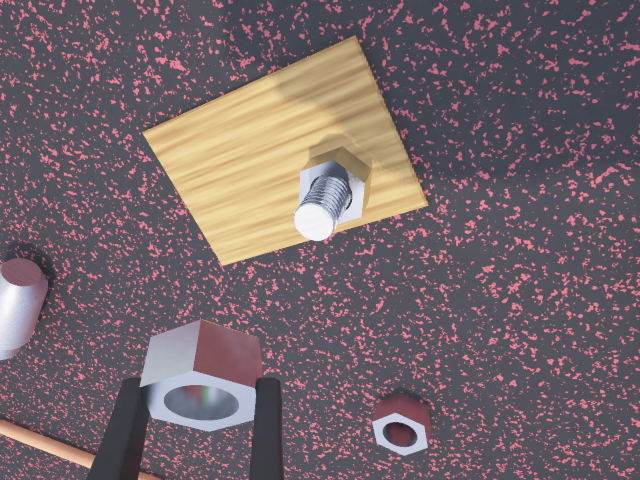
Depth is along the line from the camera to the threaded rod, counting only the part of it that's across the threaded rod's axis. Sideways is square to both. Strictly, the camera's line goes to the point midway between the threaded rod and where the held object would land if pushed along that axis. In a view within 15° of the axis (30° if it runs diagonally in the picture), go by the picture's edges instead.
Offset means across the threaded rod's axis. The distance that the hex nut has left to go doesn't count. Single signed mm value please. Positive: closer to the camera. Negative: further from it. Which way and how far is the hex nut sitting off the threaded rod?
2.9
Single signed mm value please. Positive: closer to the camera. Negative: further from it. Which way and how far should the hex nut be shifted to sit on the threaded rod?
-2.9
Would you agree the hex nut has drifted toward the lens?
Yes
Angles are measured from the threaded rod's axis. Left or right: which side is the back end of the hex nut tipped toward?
Right
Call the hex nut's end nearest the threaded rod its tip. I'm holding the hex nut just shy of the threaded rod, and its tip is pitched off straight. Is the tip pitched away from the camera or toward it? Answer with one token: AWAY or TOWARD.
TOWARD
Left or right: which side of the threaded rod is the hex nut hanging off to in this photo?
left
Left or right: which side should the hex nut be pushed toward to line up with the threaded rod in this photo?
right
